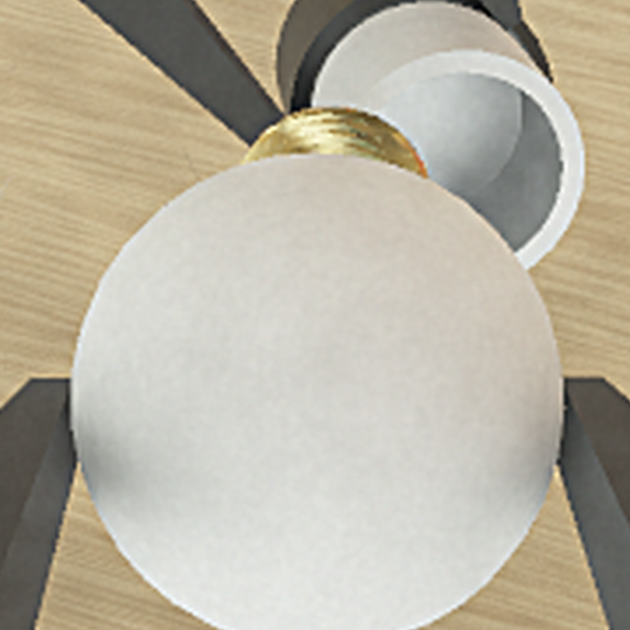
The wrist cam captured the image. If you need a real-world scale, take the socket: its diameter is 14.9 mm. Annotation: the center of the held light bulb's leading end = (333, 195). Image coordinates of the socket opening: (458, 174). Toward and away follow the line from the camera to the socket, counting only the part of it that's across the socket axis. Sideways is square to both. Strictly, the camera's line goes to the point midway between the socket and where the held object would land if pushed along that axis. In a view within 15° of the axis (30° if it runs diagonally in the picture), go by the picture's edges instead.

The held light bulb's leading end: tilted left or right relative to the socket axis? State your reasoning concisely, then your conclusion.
Leading end at (333, 195)
30 mm back along its center line: (316, 395)
If it were straight, that would be at (393, 375)
The difference has a component of 78.4 px left
At about 18.41 px/mm, that's 78.4 / 18.41 = 4.3 mm
Its back end leans asin(4.3 / 30) = 8° that way, so its leading end points right
Final answer: right

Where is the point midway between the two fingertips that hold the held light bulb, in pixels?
(316, 411)

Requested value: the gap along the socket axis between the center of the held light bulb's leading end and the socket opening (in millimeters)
1.0

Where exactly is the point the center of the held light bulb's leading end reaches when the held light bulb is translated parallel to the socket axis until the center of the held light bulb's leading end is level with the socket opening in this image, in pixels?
(331, 191)
